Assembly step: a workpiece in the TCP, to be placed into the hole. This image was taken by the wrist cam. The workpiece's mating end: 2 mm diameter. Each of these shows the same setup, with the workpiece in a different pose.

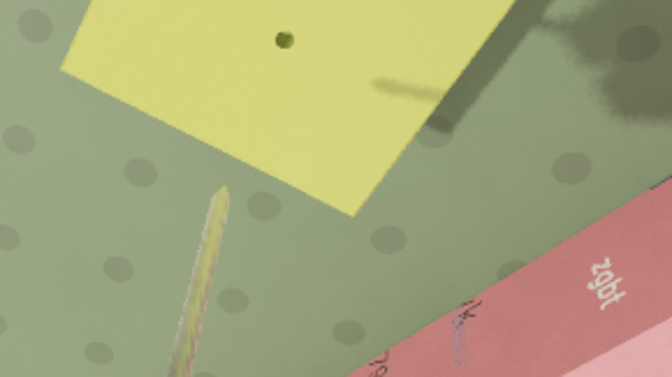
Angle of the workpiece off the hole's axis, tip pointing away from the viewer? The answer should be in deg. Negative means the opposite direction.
0
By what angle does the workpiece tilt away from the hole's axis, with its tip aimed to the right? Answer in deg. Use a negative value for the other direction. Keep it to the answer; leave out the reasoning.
0
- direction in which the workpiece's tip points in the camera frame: [0.21, -0.59, 0.78]

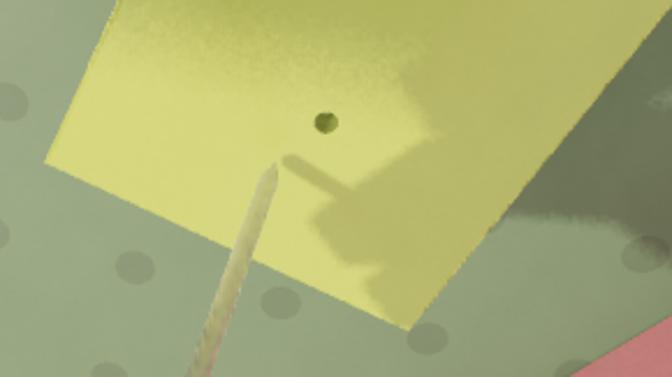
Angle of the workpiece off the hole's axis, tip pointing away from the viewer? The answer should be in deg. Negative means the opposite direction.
-6
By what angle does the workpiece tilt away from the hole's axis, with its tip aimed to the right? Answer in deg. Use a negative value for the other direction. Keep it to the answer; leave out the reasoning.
9
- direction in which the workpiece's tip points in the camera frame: [0.31, -0.63, 0.71]

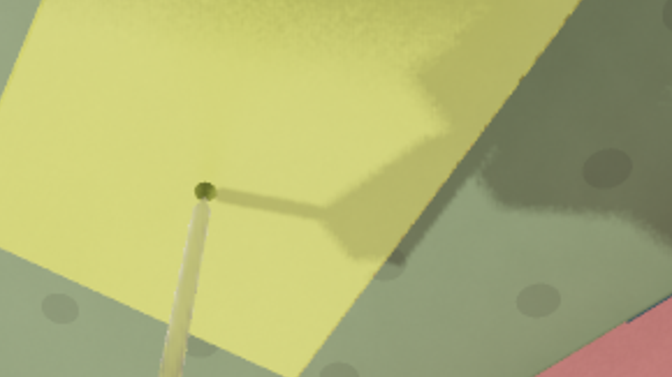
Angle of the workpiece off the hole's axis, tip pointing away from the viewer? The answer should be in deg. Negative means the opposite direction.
0
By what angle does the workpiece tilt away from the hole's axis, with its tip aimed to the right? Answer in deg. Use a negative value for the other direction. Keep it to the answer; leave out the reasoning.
0
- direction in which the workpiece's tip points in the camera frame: [0.16, -0.56, 0.81]

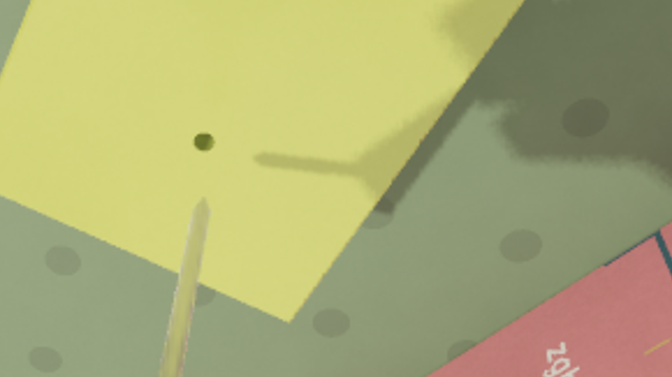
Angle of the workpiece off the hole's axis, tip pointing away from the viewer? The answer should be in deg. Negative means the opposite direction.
2
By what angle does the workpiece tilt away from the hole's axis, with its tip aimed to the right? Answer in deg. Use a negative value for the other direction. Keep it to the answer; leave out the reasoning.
1
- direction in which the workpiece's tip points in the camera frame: [0.16, -0.56, 0.81]

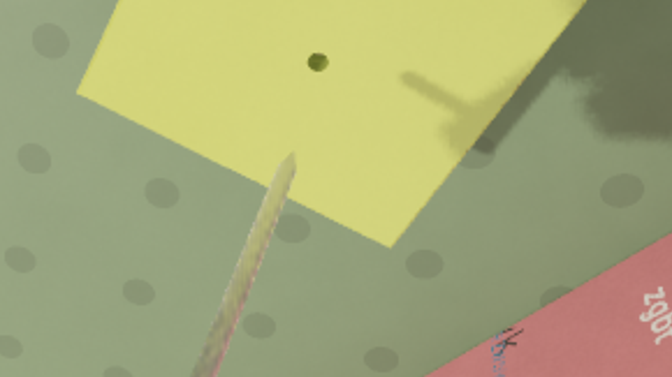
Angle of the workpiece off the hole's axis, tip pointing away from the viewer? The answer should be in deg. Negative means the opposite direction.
-7
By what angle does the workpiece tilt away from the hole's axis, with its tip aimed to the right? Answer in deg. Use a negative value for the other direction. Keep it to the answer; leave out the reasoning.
7
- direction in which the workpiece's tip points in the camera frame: [0.35, -0.65, 0.67]

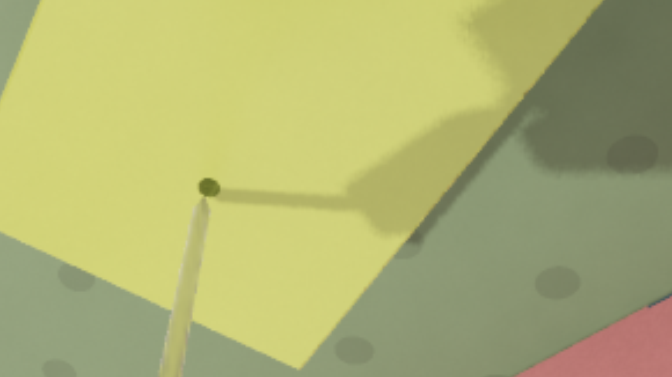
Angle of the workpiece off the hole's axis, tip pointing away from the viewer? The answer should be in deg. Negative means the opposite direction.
5
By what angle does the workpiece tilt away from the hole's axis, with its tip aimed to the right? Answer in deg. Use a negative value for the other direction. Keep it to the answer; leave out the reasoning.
-2
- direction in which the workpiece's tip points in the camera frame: [0.16, -0.56, 0.81]

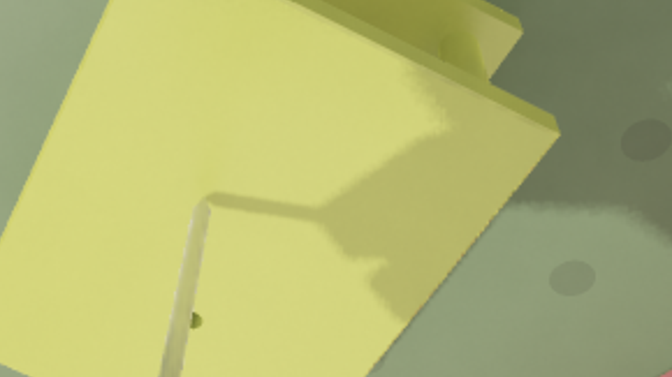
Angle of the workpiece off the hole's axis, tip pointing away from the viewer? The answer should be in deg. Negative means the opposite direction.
0
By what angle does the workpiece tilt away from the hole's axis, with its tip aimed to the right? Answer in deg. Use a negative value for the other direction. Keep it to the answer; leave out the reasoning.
0
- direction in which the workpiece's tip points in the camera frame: [0.16, -0.56, 0.81]

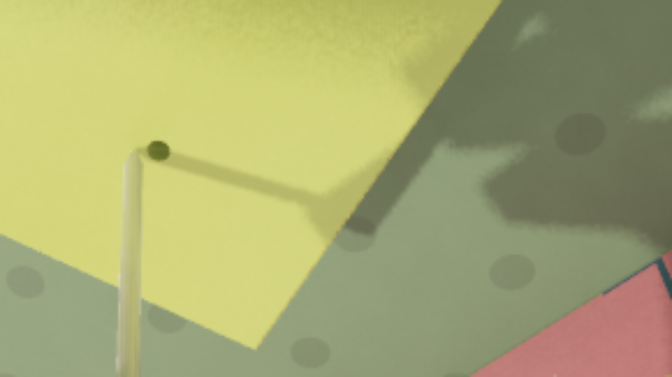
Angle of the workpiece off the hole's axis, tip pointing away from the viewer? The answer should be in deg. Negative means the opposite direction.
-3
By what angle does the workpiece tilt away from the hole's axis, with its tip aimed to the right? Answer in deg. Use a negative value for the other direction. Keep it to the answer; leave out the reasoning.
-9
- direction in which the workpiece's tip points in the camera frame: [0.03, -0.64, 0.77]
